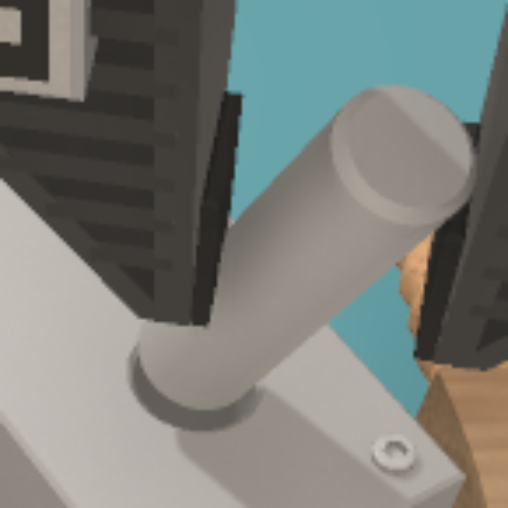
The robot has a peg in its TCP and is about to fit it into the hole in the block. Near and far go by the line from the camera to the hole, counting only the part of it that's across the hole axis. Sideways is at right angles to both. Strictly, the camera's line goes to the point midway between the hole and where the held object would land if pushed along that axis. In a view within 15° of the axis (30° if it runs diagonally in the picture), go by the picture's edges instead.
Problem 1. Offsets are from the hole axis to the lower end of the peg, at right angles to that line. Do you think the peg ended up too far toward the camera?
Yes
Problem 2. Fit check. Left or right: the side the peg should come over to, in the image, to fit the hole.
Right
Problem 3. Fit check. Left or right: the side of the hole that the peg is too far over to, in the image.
Left
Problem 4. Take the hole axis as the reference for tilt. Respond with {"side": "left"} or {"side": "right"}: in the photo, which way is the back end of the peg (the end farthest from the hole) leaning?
{"side": "right"}
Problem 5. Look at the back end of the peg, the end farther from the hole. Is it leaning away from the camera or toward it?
Toward it
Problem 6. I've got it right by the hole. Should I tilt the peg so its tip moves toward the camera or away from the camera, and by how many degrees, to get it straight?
Tip toward the camera, 11°
